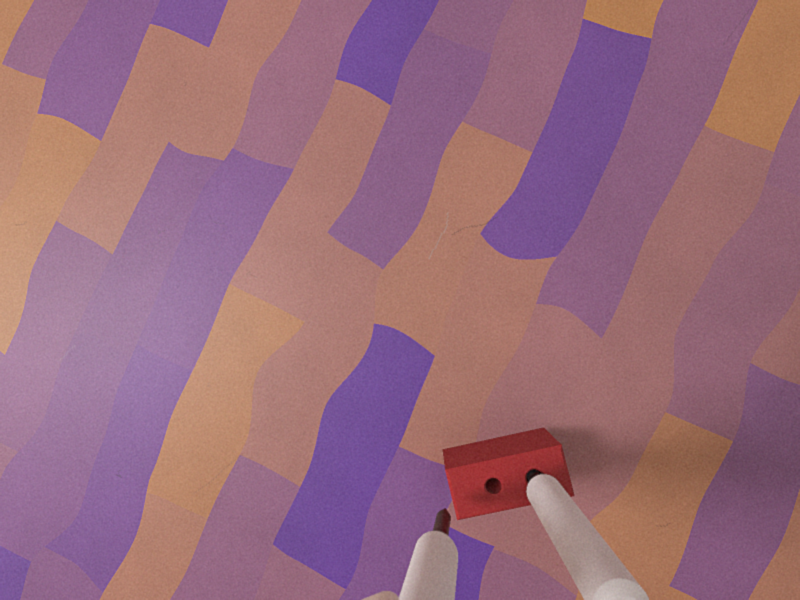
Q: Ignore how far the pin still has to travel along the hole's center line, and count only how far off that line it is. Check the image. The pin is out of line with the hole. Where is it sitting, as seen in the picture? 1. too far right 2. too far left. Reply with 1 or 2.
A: 2

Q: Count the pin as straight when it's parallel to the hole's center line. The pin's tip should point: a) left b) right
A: a

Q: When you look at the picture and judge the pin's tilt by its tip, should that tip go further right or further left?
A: The tip should go further left.

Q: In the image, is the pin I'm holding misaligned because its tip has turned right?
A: Yes

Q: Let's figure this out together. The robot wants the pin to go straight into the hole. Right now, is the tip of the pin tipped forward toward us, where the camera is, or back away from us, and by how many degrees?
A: Back away from us, 8 degrees.

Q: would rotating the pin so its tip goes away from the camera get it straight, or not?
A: no
